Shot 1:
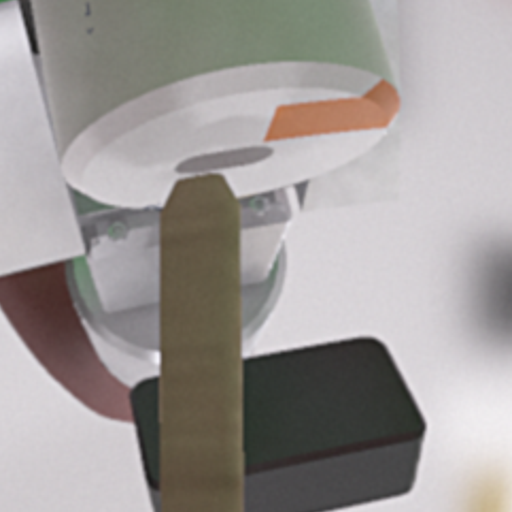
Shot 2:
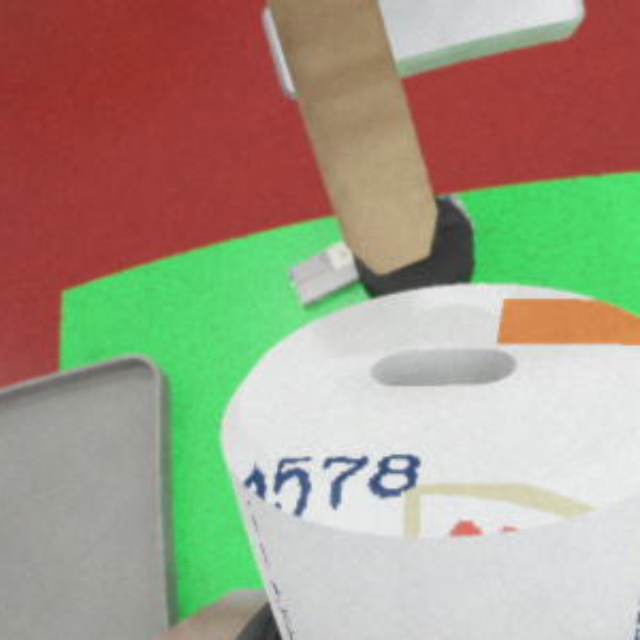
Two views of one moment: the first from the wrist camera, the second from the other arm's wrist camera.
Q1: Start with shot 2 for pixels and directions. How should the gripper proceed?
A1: Swing the held spatula handle's rear end 11.6 degrees to the right and 2.4 degrees toward the viewer, pivoting on its leading end. Roll it 32.4 degrees clockwise, as seen from its rear end. Move the held spatula handle 3 mm to the right and 13 mm toward the viewer. Then slide it straight in.
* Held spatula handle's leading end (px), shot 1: [199, 178]
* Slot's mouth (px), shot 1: [224, 160]
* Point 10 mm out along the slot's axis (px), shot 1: [239, 226]
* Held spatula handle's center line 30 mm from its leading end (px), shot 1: [200, 427]
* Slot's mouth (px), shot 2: [442, 366]
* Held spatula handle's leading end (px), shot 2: [402, 263]
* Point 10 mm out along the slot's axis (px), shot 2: [435, 266]
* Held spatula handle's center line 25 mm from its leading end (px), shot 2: [334, 39]
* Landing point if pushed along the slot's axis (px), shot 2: [407, 316]
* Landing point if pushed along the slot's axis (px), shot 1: [189, 132]
